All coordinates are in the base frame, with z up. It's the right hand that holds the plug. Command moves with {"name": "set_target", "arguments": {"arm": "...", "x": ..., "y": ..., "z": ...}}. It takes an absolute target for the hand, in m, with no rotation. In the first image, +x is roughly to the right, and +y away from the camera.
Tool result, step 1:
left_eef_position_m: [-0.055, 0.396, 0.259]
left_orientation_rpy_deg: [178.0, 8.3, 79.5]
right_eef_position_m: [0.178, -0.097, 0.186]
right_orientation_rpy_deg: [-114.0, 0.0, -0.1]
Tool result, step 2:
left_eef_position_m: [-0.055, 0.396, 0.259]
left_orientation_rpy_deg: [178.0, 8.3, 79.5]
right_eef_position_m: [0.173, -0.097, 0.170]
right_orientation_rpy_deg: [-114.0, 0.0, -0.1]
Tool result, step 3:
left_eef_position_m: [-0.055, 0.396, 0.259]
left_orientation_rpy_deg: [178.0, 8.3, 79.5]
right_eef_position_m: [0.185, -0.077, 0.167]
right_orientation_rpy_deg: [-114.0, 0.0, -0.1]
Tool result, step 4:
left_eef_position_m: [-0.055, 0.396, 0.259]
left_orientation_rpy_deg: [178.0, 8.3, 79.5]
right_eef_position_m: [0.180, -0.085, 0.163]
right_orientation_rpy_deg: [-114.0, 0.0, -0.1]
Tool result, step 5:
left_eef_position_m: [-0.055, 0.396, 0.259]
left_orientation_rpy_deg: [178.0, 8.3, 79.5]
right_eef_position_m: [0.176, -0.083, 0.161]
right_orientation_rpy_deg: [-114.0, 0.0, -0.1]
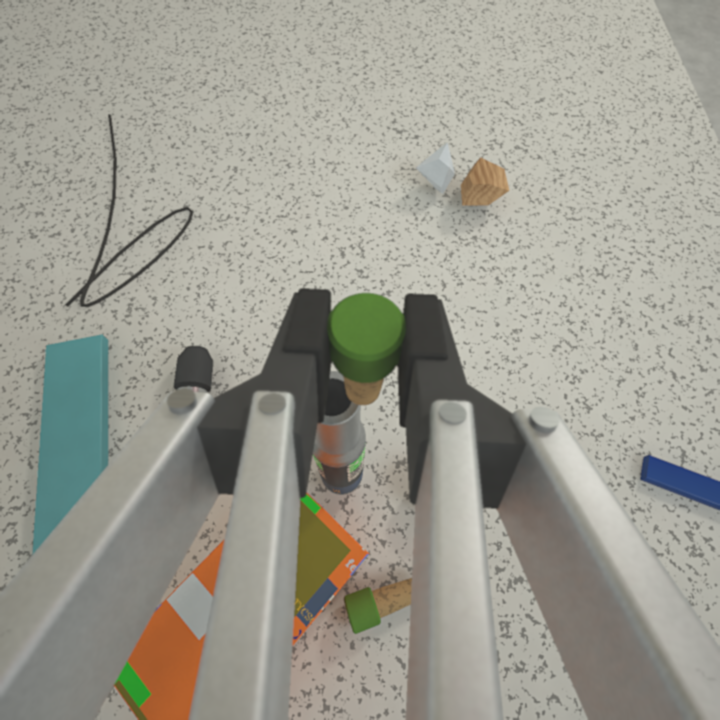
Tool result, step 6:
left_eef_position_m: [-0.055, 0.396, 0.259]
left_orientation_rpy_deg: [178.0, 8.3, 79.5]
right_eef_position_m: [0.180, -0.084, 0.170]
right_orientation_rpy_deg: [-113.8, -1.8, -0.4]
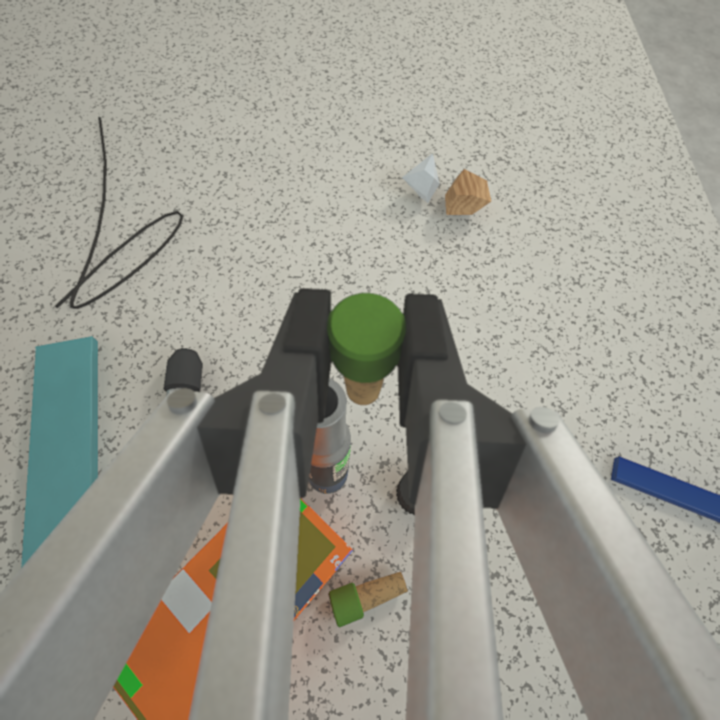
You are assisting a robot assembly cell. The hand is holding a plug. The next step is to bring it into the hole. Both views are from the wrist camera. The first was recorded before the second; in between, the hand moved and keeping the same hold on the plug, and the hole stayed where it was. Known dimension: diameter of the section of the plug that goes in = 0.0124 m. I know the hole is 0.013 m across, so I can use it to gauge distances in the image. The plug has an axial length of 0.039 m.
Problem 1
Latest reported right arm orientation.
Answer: [-113.8, -1.8, -0.4]

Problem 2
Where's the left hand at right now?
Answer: [-0.055, 0.396, 0.259]
